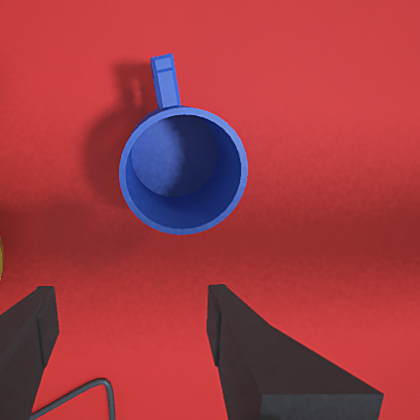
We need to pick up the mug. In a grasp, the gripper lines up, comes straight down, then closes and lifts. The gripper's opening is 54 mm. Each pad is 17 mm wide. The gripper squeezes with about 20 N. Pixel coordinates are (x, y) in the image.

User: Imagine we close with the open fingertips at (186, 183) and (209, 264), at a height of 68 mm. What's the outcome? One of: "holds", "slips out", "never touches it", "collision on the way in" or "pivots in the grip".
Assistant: holds
